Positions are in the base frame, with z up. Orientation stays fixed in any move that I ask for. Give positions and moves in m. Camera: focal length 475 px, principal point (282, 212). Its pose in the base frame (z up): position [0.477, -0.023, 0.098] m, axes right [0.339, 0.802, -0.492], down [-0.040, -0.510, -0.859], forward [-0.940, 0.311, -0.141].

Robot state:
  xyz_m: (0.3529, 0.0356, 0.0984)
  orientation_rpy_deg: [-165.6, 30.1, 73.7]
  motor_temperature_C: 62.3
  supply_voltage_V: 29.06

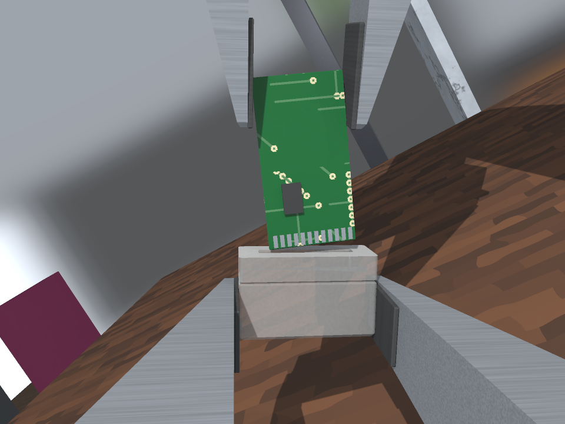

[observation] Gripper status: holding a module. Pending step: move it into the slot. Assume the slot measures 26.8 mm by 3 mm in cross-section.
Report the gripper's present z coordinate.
0.0984
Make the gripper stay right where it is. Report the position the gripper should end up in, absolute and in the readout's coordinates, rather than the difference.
(0.3529, 0.0356, 0.0984)
